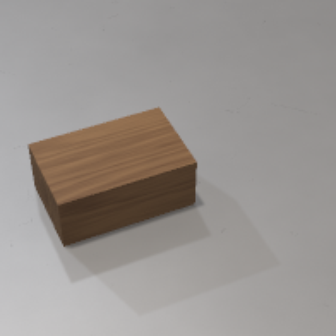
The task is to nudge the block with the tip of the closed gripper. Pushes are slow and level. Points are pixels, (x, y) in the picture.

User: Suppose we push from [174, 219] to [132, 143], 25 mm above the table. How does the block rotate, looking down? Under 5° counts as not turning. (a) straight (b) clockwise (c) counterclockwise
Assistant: c
